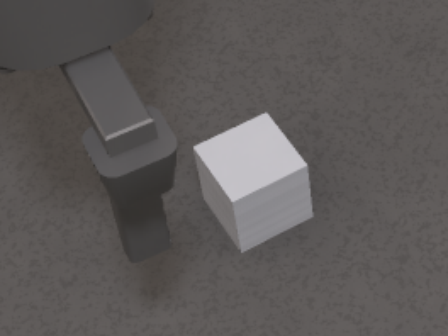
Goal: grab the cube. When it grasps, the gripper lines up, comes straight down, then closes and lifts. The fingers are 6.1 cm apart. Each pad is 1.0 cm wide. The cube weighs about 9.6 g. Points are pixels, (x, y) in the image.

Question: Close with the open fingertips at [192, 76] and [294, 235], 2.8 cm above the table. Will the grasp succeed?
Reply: No
